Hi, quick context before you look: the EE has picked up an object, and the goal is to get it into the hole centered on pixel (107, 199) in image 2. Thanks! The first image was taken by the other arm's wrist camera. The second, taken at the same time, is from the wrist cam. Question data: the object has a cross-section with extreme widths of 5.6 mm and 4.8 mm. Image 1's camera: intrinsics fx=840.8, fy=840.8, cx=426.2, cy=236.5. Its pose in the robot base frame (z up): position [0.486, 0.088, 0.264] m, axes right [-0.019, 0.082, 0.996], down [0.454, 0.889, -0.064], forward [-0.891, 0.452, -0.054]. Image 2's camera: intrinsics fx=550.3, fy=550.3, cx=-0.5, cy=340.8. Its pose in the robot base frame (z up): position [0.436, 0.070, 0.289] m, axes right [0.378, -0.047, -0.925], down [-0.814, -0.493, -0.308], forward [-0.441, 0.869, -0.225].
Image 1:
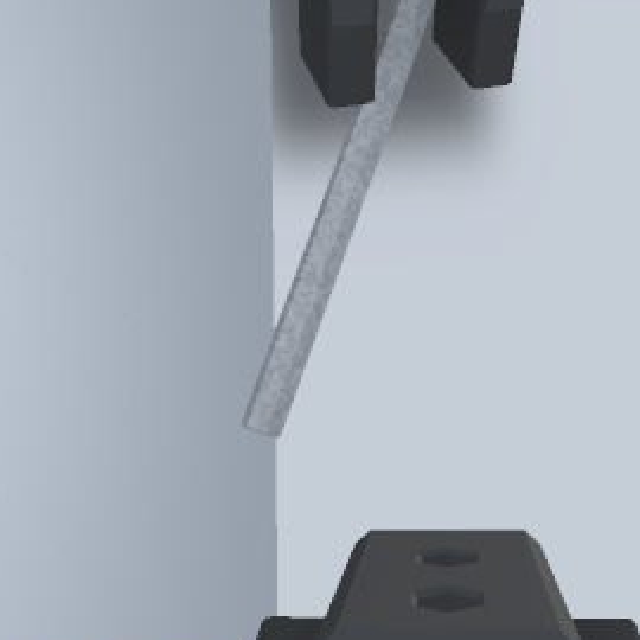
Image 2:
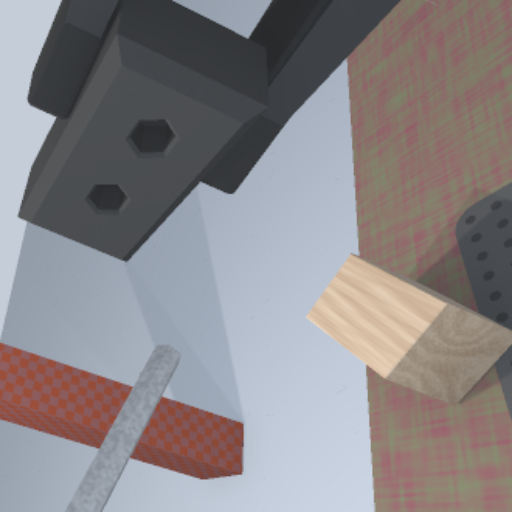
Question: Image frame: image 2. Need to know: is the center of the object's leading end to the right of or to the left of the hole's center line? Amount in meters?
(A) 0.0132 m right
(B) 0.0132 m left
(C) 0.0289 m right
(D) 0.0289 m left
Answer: A

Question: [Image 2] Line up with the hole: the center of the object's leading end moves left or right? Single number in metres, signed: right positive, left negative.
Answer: -0.0132

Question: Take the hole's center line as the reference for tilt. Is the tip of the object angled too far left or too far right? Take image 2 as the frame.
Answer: Too far right

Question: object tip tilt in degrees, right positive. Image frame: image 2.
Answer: 19

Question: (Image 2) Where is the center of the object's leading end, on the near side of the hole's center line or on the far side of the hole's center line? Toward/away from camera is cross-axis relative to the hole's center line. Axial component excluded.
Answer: far side

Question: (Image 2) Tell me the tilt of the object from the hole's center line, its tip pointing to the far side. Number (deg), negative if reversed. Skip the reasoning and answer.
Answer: 3
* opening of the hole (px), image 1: [447, 556]
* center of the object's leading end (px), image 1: [260, 431]
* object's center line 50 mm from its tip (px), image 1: [383, 88]
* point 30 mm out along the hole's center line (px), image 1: [445, 274]
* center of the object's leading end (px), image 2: [168, 352]
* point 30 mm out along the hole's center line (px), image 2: [81, 356]
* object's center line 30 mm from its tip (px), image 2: [97, 485]
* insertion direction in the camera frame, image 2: [0.22, -0.84, 0.50]
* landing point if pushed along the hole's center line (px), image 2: [171, 307]
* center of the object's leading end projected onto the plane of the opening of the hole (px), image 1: [258, 515]

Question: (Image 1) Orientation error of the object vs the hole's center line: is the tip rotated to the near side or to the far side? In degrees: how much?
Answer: near side, 4 deg
